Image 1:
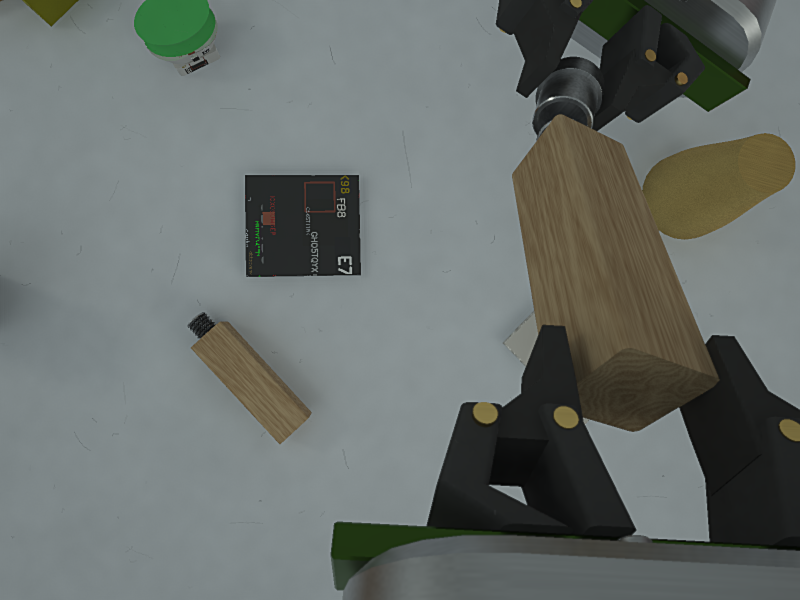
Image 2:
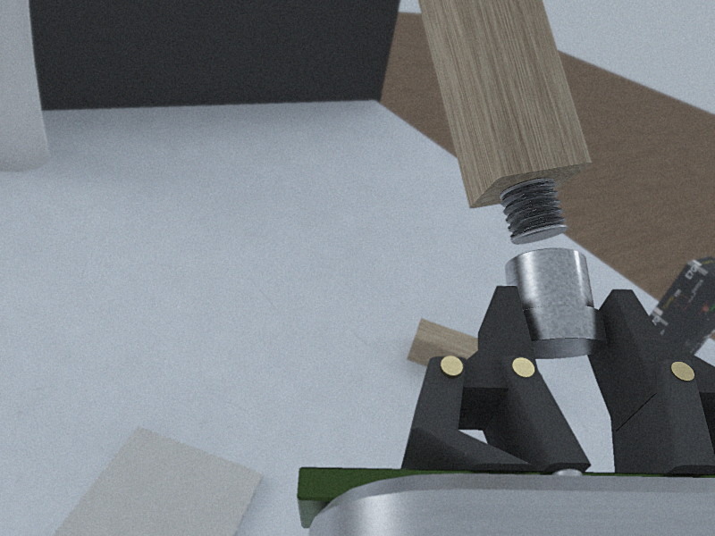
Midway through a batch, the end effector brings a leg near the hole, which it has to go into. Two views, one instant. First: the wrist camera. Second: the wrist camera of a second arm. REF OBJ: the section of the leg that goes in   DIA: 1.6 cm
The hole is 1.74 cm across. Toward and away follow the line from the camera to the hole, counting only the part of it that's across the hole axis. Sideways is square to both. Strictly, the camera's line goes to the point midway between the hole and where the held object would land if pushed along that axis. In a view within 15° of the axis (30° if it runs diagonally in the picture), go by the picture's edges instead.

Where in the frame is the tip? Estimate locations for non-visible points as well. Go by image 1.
[559, 137]
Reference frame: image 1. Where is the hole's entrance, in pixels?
[561, 123]
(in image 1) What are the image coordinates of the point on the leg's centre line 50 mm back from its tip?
[586, 233]
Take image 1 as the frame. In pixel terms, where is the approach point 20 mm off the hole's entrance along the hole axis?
[553, 158]
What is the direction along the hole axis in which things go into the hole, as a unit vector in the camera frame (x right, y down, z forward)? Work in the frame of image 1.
[0.31, -0.76, 0.57]
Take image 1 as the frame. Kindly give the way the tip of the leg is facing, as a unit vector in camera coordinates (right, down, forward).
[0.03, -0.75, 0.66]
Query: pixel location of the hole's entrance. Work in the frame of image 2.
[544, 262]
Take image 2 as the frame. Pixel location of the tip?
[539, 236]
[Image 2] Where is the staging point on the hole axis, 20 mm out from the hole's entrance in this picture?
[535, 199]
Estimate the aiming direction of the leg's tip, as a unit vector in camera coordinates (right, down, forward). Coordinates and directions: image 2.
[0.20, 0.96, -0.18]
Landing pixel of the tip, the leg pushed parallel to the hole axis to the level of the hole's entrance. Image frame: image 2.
[543, 262]
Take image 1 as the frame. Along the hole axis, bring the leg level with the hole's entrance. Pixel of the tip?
[562, 123]
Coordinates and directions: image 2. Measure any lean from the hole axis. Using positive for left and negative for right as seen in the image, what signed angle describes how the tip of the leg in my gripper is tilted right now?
-7°
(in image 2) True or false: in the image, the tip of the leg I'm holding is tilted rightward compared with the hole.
True
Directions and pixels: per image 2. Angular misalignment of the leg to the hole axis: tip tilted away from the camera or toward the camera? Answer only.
away
